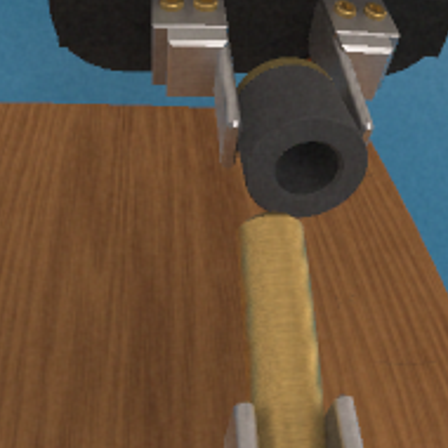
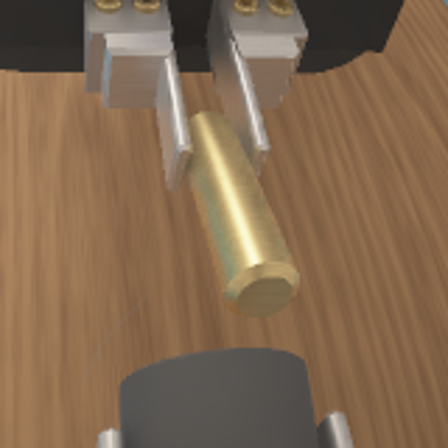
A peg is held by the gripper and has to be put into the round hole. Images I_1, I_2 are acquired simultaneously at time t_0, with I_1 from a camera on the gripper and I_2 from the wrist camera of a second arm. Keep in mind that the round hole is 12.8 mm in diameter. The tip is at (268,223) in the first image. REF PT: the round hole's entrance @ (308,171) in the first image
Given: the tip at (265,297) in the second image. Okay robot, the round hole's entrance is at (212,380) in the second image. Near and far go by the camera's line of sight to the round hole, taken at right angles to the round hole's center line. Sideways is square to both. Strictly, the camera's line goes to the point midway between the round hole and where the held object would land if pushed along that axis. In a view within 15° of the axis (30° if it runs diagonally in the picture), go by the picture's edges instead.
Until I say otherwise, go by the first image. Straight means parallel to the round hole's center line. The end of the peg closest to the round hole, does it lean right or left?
It leans right.

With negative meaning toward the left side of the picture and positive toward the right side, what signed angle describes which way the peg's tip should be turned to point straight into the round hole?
-6.3°

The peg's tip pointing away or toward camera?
toward

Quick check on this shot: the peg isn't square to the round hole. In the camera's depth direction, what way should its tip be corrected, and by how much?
Away from the camera, 17.8°

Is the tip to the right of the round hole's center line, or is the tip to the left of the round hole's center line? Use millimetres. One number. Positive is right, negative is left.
-9
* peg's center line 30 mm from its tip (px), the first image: (284,398)
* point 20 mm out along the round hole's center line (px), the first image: (333,247)
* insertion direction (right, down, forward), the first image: [0.02, -0.61, 0.79]
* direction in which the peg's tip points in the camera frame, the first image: [0.01, -0.83, 0.55]
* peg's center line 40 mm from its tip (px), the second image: (210,148)
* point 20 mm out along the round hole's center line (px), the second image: (196,249)
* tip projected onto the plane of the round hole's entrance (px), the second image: (278,378)
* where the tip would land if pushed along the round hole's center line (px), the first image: (258,178)

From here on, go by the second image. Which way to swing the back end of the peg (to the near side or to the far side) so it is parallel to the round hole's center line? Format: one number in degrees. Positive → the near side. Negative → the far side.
+18.0

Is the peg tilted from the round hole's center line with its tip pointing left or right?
right

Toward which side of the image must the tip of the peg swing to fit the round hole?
Left
